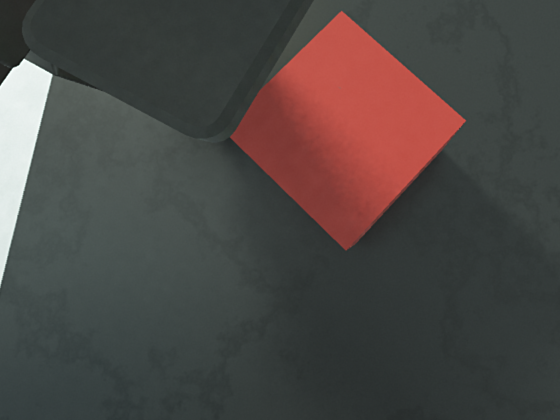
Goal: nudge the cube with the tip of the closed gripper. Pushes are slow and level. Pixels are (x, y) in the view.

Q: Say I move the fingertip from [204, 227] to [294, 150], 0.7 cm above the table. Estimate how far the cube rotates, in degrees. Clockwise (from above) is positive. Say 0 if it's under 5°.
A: 32
